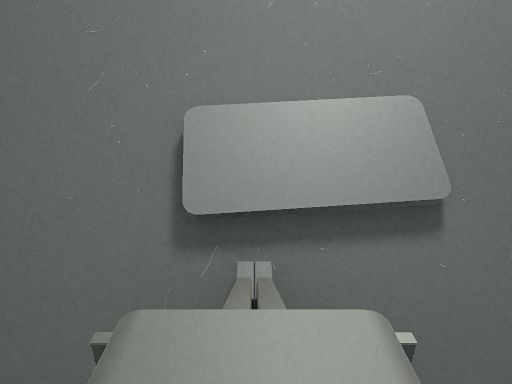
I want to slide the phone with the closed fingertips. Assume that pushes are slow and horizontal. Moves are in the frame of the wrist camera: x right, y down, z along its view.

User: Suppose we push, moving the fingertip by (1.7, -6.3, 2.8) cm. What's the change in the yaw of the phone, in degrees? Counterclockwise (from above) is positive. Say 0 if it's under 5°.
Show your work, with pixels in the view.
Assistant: The push goes from (254, 266) to (280, 159).
In the view, it goes mostly up.
The center of mass is at (310, 153).
The push's line passes left of the center of mass.
Pushing up, left of the center of mass, turns it clockwise.
Answer: -13

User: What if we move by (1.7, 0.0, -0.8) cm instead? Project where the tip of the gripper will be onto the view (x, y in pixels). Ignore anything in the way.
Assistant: (285, 270)

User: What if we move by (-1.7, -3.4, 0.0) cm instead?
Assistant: (224, 206)
